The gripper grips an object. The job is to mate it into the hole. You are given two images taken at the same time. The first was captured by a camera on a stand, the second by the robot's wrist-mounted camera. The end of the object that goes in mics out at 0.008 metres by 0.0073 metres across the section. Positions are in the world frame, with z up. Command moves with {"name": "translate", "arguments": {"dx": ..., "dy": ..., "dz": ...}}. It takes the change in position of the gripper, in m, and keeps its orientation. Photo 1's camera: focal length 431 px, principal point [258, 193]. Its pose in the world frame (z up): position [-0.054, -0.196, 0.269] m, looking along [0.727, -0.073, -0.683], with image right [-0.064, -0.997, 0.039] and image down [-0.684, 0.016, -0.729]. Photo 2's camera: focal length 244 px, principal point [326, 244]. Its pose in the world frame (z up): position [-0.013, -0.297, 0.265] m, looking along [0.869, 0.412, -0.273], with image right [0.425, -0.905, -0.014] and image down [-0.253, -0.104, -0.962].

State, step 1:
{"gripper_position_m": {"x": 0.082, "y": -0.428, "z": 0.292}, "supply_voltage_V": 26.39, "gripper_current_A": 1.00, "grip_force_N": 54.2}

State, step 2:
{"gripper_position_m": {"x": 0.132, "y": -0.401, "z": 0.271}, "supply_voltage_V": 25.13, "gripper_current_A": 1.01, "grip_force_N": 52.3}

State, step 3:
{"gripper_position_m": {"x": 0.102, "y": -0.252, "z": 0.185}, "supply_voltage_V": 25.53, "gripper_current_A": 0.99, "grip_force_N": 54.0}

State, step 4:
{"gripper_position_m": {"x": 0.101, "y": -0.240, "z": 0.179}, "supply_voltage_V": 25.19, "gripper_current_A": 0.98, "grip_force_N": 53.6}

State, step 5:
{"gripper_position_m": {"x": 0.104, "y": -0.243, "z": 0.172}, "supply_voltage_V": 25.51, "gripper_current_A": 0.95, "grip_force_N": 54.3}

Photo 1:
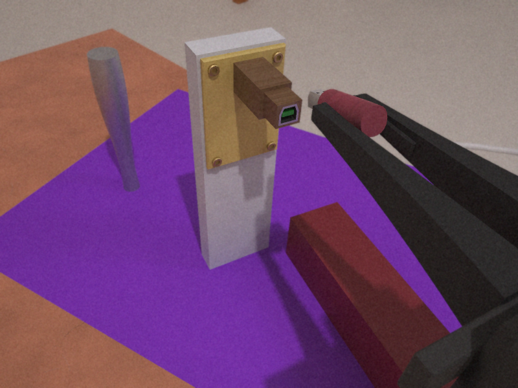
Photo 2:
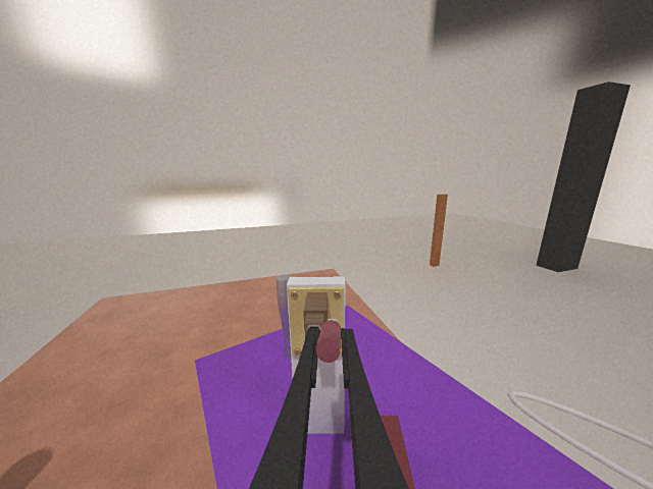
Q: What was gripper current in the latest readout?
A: 0.95 A
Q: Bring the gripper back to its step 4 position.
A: {"name": "translate", "arguments": {"dx": -0.003, "dy": 0.003, "dz": 0.007}}
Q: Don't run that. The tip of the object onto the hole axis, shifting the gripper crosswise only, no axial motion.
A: {"name": "translate", "arguments": {"dx": -0.005, "dy": 0.012, "dz": -0.007}}
